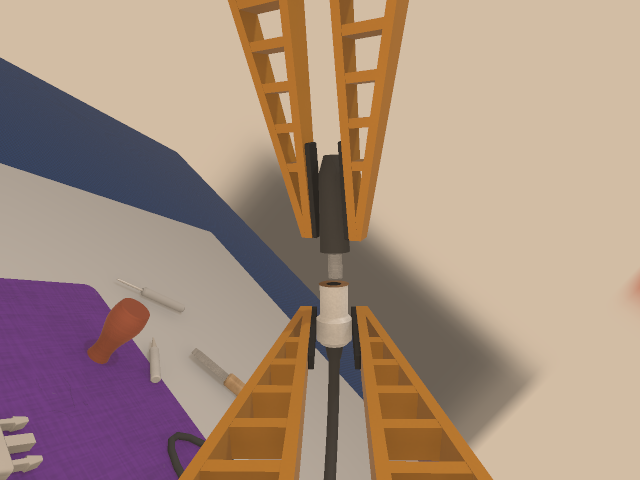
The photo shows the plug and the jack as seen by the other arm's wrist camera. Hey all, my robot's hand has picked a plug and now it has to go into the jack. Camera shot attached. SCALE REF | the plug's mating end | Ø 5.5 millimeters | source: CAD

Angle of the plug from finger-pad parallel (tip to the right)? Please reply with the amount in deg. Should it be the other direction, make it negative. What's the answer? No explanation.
1.6
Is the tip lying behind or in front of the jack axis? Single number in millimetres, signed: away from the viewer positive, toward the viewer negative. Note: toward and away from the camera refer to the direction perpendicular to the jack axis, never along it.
1.0
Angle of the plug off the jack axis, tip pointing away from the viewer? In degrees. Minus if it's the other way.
-2.2
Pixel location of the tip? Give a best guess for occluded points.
x=335, y=279
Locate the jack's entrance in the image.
x=333, y=283
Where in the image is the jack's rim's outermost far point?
x=333, y=282
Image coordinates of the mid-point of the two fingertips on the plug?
x=333, y=237
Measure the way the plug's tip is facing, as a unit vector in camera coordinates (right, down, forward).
[0.02, 0.99, 0.10]
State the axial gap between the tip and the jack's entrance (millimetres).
1.4
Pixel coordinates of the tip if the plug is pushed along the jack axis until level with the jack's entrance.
x=335, y=283
